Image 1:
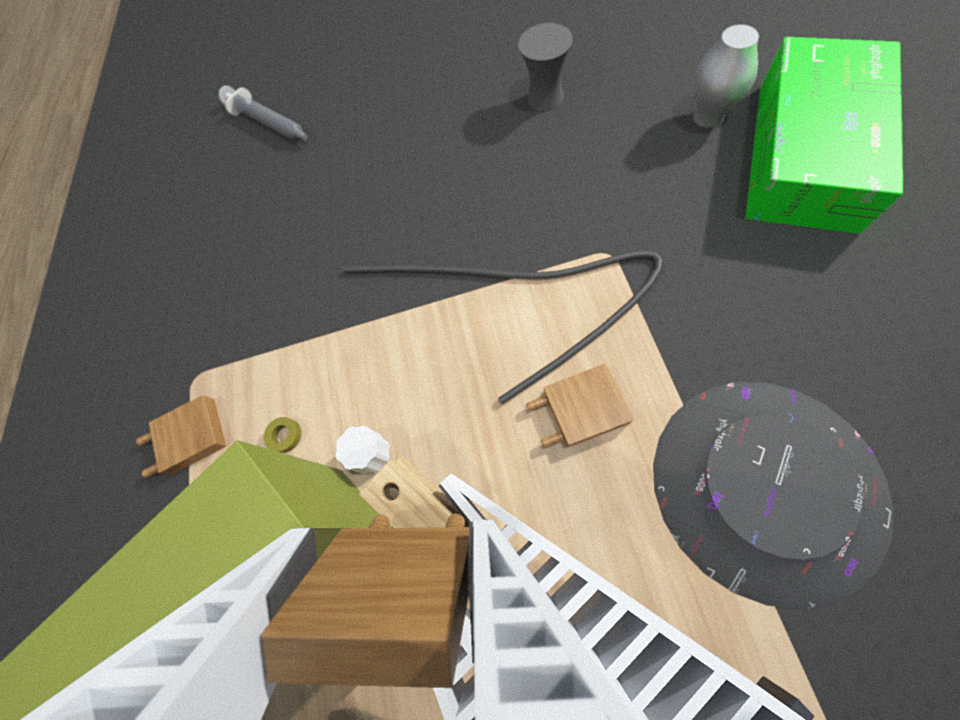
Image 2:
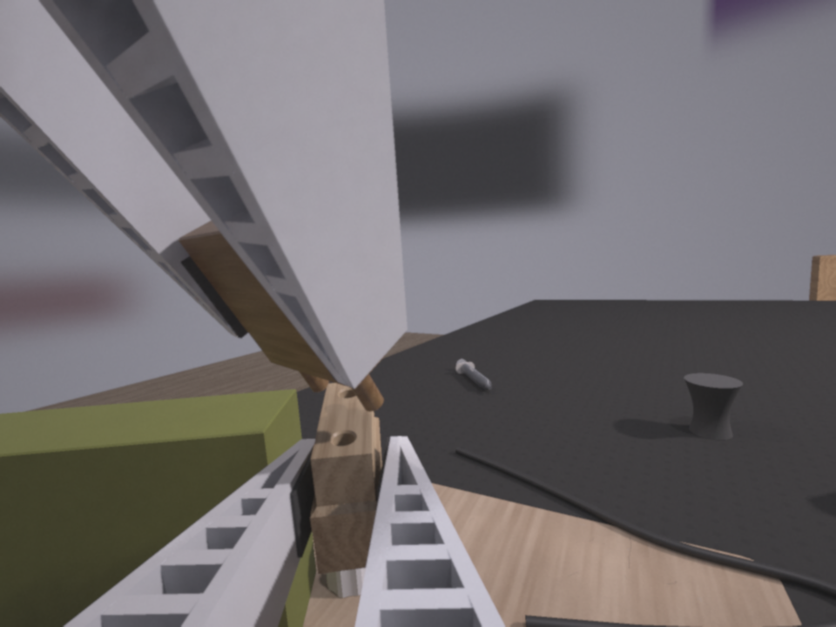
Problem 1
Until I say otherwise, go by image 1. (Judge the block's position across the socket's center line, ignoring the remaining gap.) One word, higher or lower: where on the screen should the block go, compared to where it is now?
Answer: higher

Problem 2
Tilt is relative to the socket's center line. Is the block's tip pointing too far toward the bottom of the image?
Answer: No

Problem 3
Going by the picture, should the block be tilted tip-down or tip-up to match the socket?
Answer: tip-down

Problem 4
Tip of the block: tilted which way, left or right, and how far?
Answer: 6° to the right

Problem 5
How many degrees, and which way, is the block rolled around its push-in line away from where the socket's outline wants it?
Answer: 44° counterclockwise.

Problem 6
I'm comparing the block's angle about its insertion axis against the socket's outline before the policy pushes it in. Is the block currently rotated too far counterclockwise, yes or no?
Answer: Yes.

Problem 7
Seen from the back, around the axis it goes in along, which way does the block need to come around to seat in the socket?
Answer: Clockwise

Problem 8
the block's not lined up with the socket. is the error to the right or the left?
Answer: to the right

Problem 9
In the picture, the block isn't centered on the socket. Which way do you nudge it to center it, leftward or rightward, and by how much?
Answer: Leftward, 1.7 mm
